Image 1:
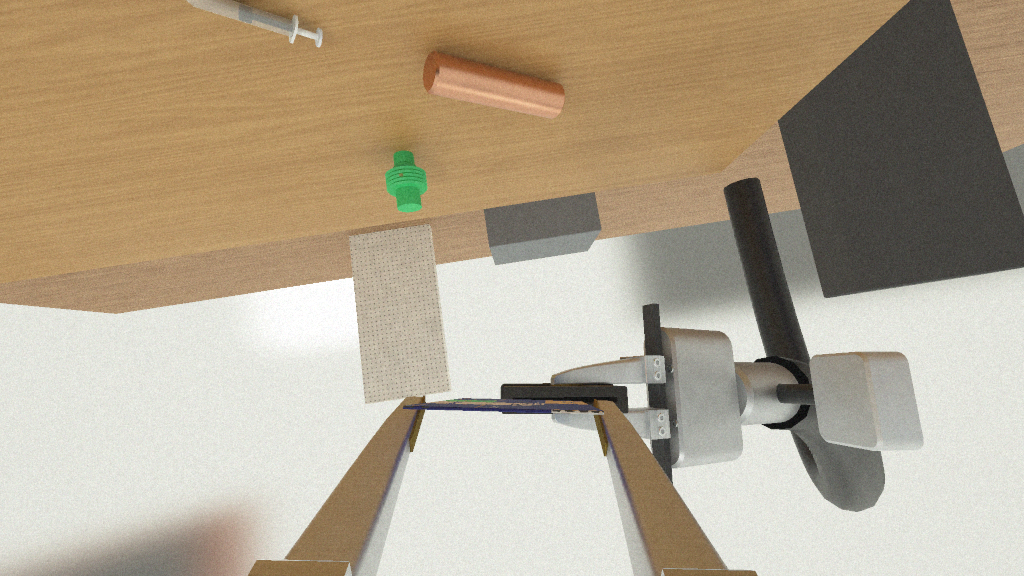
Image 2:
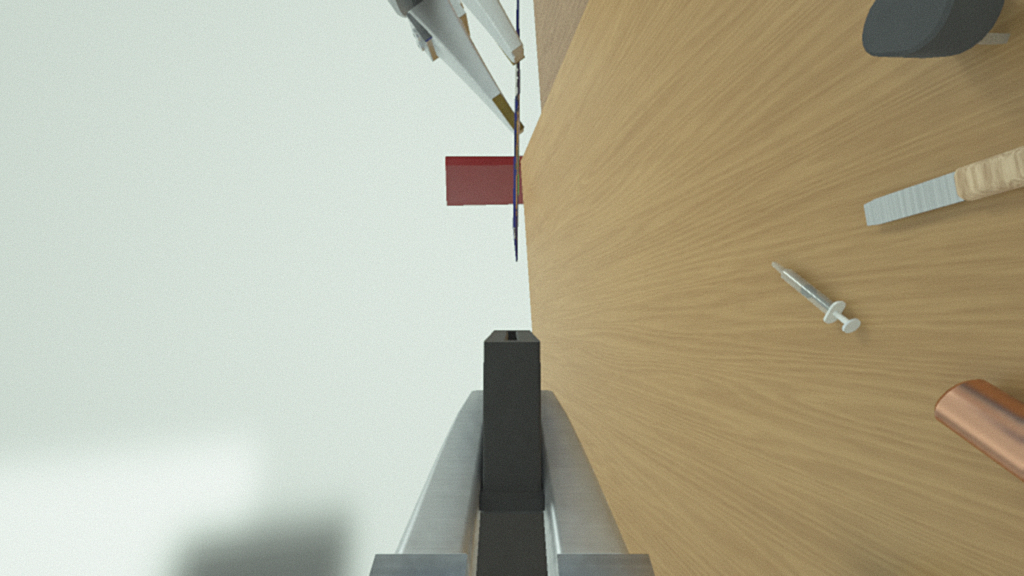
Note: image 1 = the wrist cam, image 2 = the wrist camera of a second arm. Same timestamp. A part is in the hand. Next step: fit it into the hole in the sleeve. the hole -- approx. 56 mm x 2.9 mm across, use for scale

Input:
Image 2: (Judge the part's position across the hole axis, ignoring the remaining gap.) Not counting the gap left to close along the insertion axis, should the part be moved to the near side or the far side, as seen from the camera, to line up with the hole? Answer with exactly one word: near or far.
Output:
near
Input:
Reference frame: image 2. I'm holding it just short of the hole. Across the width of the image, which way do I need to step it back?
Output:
To the left.
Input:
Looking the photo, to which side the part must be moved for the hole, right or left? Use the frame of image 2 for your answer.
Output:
Left
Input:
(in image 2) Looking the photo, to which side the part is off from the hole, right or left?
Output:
Right
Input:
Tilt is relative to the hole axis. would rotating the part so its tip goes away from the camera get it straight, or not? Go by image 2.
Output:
yes
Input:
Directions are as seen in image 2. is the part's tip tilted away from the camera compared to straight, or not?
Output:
no
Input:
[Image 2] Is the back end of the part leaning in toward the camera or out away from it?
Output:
away
